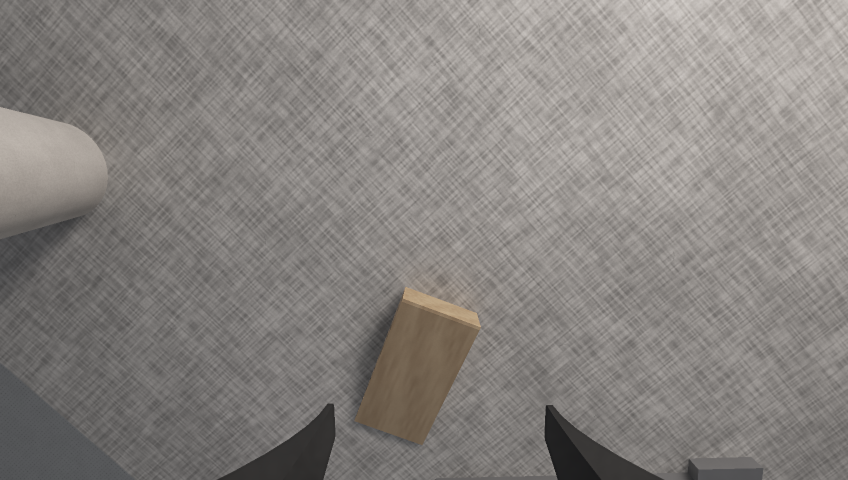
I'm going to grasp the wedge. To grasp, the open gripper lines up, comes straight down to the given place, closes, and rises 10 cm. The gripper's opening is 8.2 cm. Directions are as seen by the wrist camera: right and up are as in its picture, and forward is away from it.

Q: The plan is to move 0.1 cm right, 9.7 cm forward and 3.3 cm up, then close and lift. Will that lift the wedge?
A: No.

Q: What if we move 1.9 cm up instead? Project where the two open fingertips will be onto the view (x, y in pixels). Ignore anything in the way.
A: (334, 371) and (545, 372)

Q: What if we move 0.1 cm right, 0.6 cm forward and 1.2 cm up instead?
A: (340, 383) and (543, 384)
